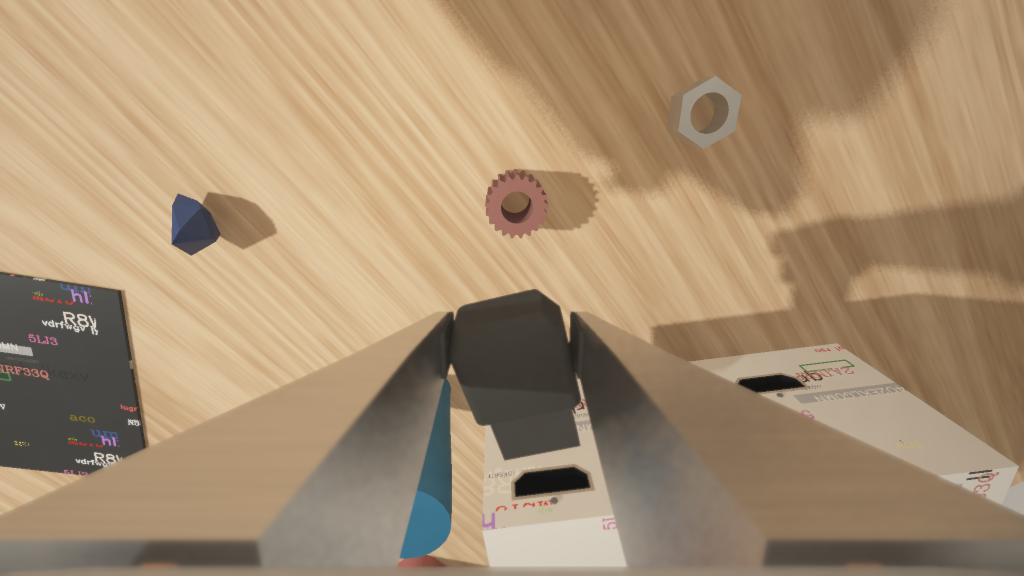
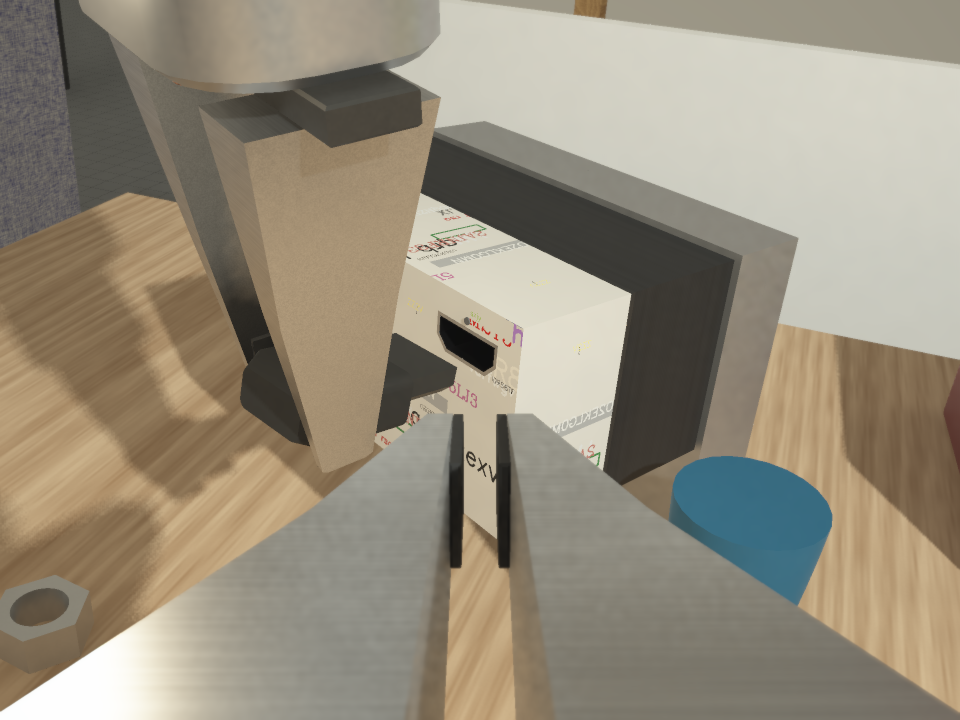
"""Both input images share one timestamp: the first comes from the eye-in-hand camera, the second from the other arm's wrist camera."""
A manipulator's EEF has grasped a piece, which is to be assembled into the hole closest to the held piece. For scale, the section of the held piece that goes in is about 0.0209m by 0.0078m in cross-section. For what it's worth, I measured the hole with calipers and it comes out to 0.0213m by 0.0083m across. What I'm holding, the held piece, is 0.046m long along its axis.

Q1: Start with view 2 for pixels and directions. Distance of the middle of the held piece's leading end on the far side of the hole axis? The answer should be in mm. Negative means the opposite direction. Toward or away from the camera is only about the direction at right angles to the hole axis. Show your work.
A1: View 2: leading end at [423, 364], hole at [465, 345]
View 1: leading end at [541, 442], hole at [551, 480]
Let g be the gap along the axis, d the offset away from view 2's camera, and s the offset downward in view 2
s ≈ 1.1 mm
In view 2 it looks 11.0 mm out along the axis: 0.81 g + 0.59 d = 11.0
In view 1 it looks -1.5 mm across the axis (right is positive): 0.8 d - 0.6 s = -1.5
Solving: g = 14.3 mm, d = -1.0 mm
Answer: -1.0
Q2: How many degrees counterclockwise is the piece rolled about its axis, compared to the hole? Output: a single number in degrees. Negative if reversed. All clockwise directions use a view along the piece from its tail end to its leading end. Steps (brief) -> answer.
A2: Across its leading end, its midline runs from [420, 378] to [426, 349]
Matched to the hole, that would run from [421, 378] to [426, 349]
So it's rolled about 2° clockwise
Answer: -2
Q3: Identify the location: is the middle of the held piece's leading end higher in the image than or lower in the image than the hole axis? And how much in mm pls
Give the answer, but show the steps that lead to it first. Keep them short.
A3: Leading end at [423, 364], hole at [465, 345]
Gap along the axis ≈ 14.4 mm
Pushed straight in, it lands at [469, 349]
Its miss has a component of 4.3 px down in the image
Scale that way ≈ 4.0 px/mm
Offset = 4.3 / 4.0 = 1.1 mm
Answer: lower, 1.1 mm
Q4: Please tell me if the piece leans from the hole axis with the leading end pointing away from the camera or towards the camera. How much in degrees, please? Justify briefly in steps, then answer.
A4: If it were straight, the piece would be seen about 57° from end-on
It's seen about 46° from end-on
Its tail end leans 57 - 46 = 11° towards the camera, so its leading end points away from the camera
Answer: away, 11°
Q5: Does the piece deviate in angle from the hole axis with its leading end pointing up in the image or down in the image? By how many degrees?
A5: down, 2°
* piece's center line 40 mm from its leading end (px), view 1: [504, 328]
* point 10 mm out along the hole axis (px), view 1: [548, 454]
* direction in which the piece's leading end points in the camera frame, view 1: [0.24, 0.83, 0.51]
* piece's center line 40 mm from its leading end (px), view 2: [291, 398]
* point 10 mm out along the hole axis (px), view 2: [434, 355]
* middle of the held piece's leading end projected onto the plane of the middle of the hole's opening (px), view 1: [545, 480]
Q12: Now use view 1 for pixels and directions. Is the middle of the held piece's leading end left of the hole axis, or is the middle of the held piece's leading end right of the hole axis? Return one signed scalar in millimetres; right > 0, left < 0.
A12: -1.5
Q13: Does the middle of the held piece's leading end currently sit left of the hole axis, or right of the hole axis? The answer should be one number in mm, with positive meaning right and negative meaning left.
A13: -1.5
